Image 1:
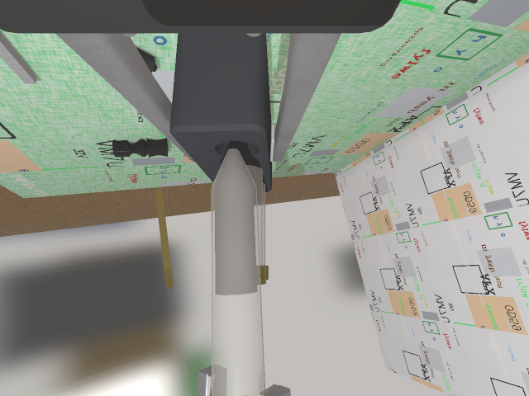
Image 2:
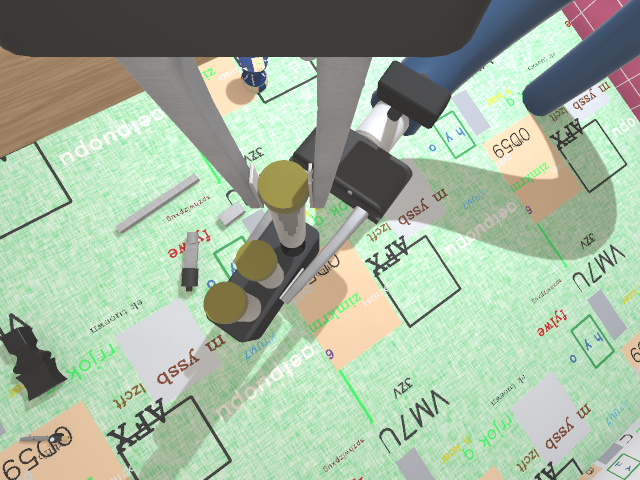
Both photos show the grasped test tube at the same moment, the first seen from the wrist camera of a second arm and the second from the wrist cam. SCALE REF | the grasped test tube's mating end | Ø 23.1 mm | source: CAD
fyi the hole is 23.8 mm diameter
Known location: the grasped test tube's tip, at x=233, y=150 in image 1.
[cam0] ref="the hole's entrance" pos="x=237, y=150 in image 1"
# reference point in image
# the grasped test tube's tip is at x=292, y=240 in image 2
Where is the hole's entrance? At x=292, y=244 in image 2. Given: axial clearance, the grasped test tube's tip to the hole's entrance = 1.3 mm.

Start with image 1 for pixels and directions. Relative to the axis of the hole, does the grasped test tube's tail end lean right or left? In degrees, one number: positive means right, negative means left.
+3
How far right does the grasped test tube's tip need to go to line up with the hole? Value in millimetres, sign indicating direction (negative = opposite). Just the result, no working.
+2
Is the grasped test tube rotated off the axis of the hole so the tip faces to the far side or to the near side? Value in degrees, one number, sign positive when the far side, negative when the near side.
+1
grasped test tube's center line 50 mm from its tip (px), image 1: x=235, y=246
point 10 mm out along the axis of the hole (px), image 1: x=236, y=167
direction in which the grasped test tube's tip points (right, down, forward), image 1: [-0.05, -0.97, 0.23]
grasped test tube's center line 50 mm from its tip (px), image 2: x=290, y=225
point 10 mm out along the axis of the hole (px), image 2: x=291, y=241
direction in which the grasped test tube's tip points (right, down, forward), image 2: [-0.04, 0.24, 0.97]
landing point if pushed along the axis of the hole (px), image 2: x=292, y=241
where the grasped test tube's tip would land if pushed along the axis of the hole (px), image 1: x=233, y=148
